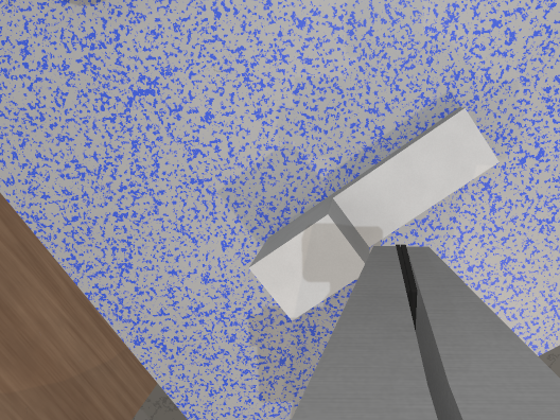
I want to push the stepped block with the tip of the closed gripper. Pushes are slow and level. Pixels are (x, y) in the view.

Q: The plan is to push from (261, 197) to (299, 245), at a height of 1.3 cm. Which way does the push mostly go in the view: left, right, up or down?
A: down

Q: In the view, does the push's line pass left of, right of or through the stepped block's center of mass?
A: Left of it

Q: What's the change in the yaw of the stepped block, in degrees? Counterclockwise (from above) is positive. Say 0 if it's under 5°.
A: 17
